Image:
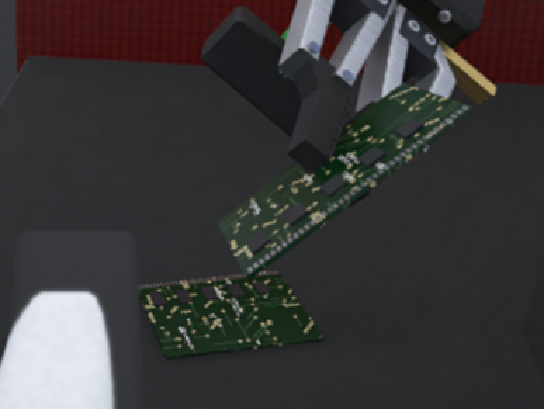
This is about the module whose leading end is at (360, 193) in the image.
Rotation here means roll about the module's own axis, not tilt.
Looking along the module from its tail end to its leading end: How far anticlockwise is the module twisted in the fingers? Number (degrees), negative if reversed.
13

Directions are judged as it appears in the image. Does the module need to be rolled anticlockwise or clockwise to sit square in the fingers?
anticlockwise

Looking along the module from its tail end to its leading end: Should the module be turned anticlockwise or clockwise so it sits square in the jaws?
clockwise

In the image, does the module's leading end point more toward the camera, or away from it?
toward
